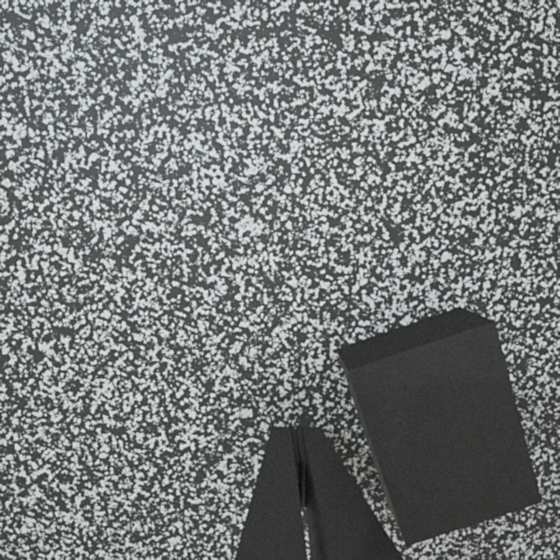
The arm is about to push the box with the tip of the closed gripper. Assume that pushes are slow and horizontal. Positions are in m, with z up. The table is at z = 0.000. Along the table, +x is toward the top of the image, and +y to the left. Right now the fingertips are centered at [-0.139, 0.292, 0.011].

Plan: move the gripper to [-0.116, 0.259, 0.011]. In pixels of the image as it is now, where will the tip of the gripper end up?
[383, 385]

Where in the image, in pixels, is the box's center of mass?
[434, 422]

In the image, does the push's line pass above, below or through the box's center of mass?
Above it

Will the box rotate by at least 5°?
Yes.
